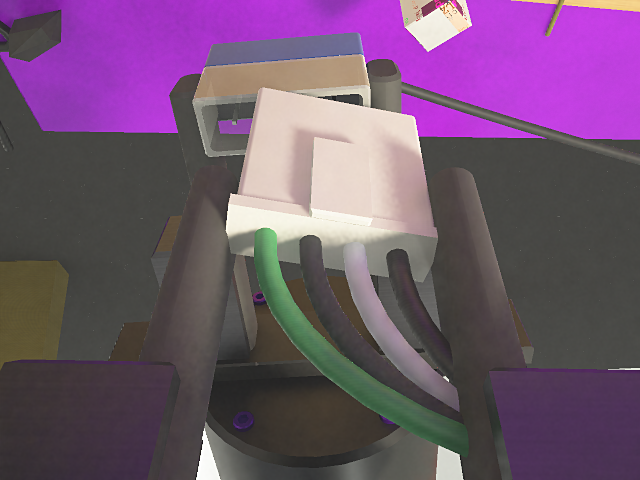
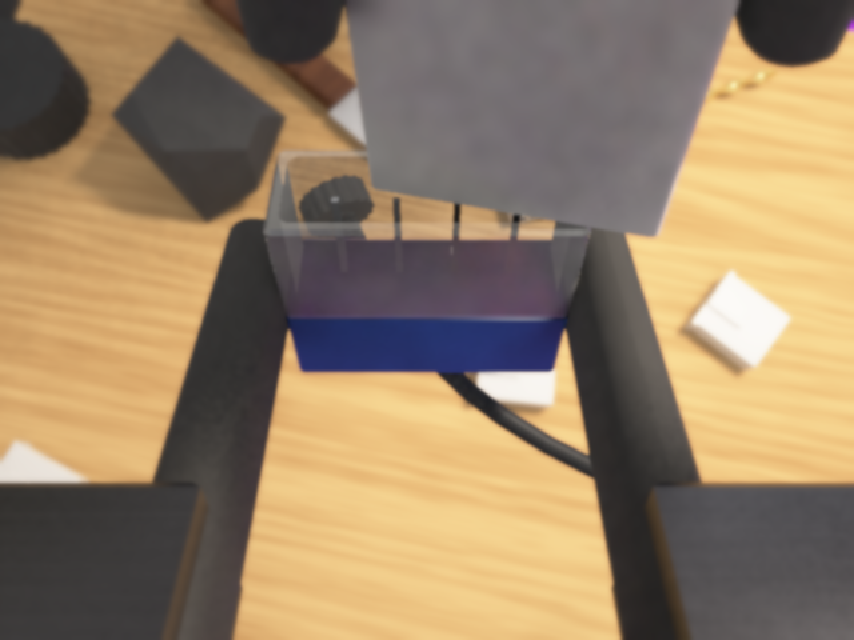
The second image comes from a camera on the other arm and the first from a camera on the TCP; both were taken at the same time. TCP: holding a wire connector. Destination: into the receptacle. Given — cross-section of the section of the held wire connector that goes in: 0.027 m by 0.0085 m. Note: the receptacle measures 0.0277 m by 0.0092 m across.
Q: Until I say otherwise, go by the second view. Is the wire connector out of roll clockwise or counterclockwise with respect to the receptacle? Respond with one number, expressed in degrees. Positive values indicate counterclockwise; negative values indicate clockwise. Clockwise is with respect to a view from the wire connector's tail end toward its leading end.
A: -15.7
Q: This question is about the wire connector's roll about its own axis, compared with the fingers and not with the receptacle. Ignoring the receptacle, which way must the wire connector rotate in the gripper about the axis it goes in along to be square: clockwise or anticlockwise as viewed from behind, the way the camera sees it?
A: anticlockwise
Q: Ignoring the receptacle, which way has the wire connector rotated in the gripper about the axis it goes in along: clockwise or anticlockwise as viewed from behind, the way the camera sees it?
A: clockwise
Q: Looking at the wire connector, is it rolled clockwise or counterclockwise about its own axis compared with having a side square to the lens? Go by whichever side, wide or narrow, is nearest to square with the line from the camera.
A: Clockwise
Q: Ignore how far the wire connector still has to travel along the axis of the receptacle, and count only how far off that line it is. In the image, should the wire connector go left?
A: Yes
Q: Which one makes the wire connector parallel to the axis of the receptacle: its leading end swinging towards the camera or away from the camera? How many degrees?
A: Towards, 3.4°
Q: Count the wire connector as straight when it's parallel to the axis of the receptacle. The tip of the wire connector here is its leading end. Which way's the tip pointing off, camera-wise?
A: Away from the camera.
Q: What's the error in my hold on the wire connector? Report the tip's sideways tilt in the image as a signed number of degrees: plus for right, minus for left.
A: 2.2°
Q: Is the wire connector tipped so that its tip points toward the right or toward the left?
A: Its tip points toward the right.
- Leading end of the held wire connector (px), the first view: x=333, y=122
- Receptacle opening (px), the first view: x=284, y=123
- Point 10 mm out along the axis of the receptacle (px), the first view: x=282, y=155
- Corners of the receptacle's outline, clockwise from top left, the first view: x=200, y=105, x=362, y=93, x=364, y=140, x=211, y=151
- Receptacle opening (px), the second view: x=427, y=188
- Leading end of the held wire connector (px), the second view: x=517, y=182
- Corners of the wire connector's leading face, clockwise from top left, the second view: x=395, y=131, x=667, y=174, x=658, y=241, x=369, y=190
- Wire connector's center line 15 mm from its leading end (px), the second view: x=529, y=45
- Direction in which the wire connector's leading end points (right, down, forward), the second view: [0.04, 0.55, 0.83]
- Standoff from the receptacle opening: 1 mm
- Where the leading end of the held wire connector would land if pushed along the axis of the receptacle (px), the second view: x=516, y=188
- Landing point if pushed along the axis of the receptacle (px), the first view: x=333, y=120
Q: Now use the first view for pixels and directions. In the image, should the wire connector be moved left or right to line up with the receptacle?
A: Left
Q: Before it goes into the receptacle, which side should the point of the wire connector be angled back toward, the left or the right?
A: It should be angled back toward the left.
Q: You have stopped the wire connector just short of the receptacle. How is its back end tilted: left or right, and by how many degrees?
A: Left, 2.2°
